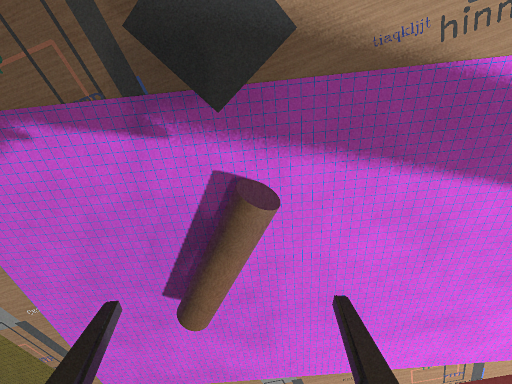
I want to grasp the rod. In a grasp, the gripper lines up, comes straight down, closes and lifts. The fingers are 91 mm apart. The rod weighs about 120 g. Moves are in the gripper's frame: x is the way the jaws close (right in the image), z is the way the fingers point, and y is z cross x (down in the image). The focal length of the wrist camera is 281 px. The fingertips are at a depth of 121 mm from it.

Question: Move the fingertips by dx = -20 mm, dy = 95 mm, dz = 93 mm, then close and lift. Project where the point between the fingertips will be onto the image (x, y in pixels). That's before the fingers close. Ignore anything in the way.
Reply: (217, 277)

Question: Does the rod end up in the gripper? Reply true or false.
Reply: false

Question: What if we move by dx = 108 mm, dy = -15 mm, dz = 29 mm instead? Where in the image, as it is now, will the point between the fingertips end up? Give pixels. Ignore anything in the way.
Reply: (446, 227)

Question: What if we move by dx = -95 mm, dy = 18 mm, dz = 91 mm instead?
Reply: (105, 211)

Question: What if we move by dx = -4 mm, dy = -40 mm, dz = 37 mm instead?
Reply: (219, 178)

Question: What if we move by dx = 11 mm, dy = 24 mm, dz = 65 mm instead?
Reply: (252, 239)
